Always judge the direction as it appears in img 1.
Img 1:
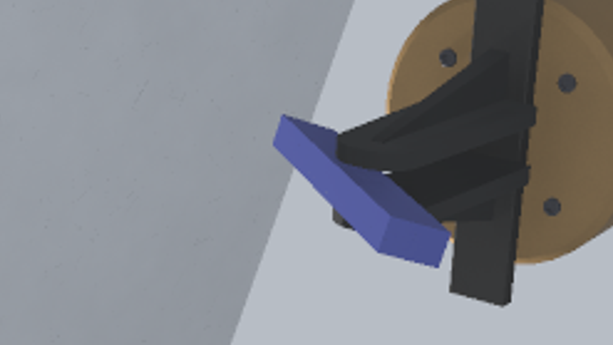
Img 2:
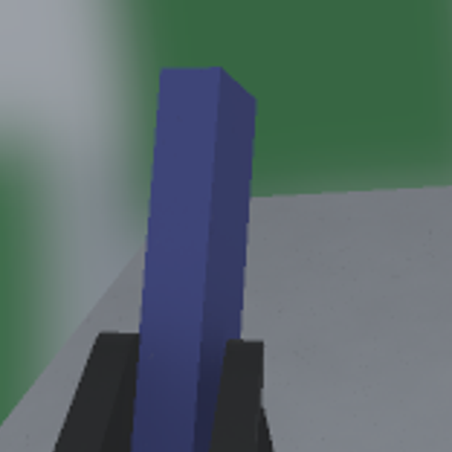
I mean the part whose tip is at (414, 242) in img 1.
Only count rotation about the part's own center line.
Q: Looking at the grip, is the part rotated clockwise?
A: yes

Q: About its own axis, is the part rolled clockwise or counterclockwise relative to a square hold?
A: clockwise
